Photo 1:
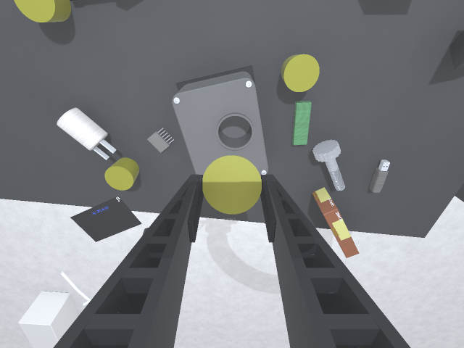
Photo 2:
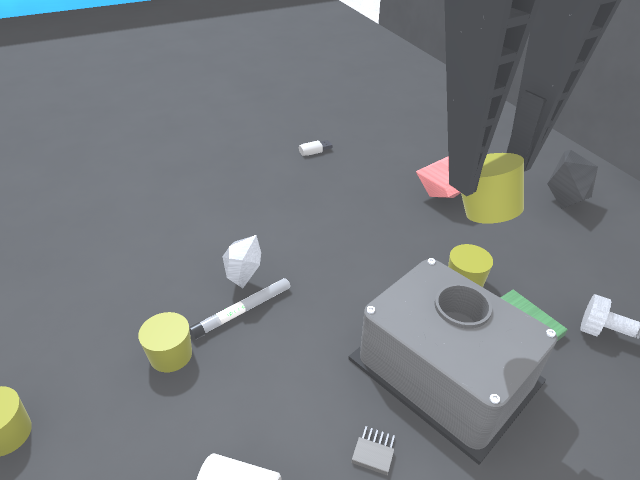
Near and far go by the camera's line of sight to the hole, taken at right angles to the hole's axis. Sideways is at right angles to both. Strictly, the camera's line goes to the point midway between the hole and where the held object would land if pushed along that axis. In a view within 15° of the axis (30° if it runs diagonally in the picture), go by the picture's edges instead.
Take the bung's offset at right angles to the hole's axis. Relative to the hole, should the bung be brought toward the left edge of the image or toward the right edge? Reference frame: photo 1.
It should be brought toward the right edge.

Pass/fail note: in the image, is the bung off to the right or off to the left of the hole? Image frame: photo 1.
Off to the left

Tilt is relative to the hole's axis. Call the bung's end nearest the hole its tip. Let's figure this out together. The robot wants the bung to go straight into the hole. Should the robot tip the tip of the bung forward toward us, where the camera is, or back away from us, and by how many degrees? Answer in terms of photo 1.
Forward toward us, 21 degrees.

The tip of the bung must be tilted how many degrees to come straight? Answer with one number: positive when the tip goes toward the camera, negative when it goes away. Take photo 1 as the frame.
+21°

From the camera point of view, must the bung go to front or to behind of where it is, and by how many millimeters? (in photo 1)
To front, 3 mm

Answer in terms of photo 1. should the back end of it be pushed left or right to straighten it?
right

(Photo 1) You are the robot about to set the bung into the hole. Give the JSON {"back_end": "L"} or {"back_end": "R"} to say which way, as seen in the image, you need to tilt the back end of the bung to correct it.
{"back_end": "R"}

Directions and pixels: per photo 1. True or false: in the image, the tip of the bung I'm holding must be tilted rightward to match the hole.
False
